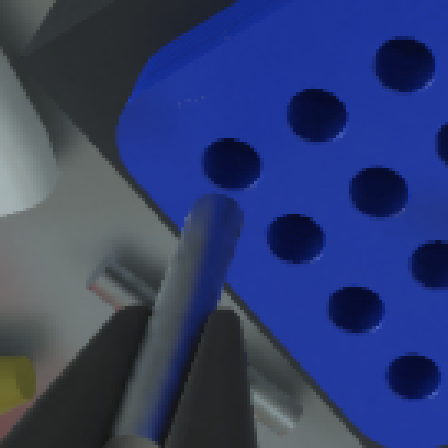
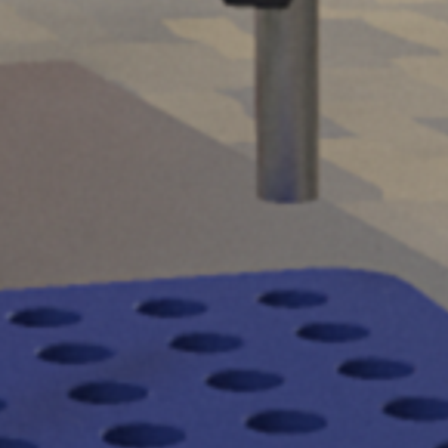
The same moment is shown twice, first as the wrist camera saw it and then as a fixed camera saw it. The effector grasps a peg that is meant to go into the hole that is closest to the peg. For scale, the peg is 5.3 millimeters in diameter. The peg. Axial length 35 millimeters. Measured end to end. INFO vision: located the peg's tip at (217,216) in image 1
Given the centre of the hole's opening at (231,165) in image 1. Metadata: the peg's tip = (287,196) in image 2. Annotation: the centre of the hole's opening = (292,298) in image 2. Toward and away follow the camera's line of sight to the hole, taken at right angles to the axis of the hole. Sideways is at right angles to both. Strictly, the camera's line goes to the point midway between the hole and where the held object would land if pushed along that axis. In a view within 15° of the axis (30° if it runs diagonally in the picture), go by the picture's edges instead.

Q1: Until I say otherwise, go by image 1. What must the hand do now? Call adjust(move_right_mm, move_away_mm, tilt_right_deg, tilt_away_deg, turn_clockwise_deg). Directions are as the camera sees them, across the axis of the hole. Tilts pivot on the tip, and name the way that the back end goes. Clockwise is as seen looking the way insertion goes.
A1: adjust(-0.3, -0.2, 0, 0, 0)
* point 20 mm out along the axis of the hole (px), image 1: (191,281)
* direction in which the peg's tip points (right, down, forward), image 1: [0.01, -0.48, 0.88]
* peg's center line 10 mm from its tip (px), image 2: (287,77)
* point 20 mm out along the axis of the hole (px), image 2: (291,62)
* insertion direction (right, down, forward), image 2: [-0.04, 0.92, 0.39]
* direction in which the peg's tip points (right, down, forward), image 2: [-0.04, 0.92, 0.38]
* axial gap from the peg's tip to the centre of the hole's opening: 9 mm
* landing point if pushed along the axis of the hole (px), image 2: (288,298)
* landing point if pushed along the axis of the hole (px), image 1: (233,168)
